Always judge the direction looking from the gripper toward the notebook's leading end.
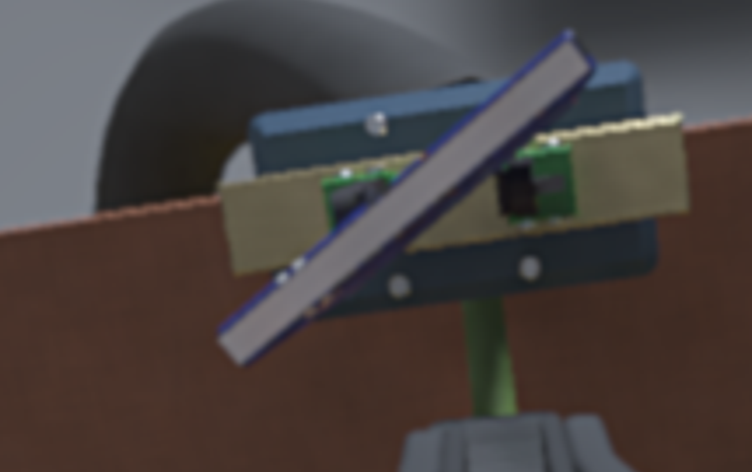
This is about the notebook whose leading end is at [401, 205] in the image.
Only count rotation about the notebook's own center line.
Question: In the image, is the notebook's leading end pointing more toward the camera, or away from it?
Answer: Toward
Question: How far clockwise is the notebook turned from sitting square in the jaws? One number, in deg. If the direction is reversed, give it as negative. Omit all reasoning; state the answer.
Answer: +31
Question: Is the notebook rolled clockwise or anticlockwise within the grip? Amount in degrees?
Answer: 31 degrees clockwise
